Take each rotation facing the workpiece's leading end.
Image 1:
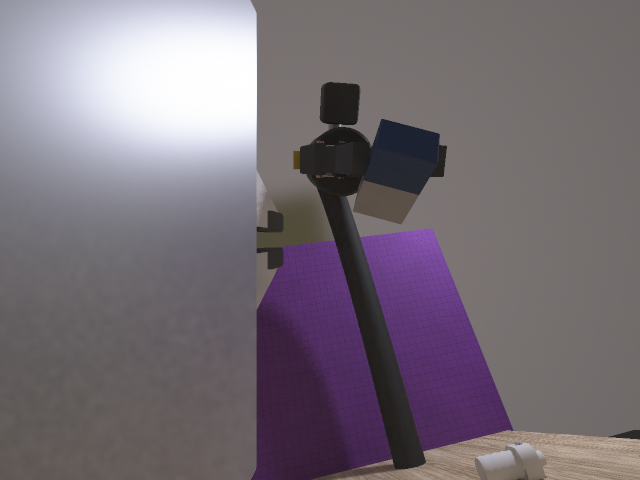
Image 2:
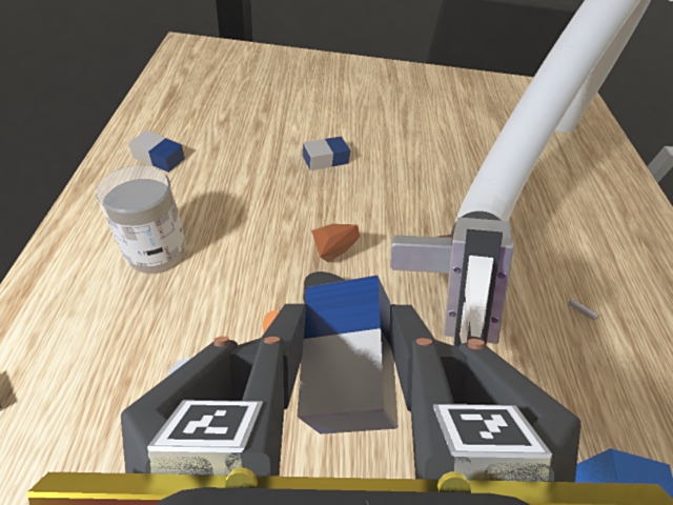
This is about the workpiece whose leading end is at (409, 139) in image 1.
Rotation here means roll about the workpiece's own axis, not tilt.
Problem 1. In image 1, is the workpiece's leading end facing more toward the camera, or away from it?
toward
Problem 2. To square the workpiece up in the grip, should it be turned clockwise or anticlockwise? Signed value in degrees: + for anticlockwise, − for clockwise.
18
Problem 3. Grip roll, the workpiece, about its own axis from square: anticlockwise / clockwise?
clockwise
